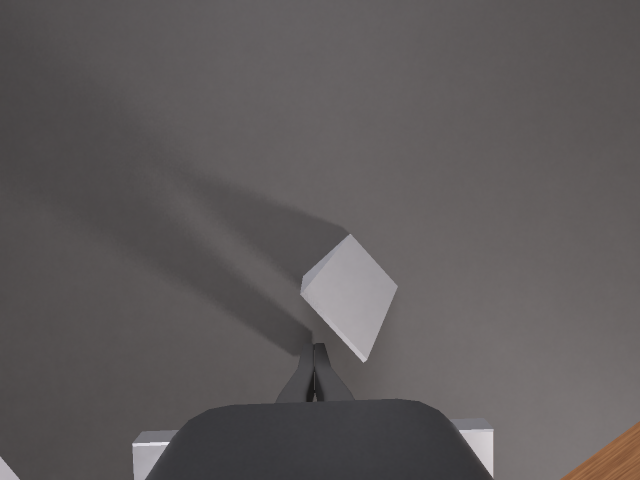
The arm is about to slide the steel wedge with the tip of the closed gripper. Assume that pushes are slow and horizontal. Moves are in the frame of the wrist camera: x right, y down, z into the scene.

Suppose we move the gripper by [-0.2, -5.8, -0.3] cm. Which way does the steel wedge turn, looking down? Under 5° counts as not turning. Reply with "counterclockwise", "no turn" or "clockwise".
clockwise
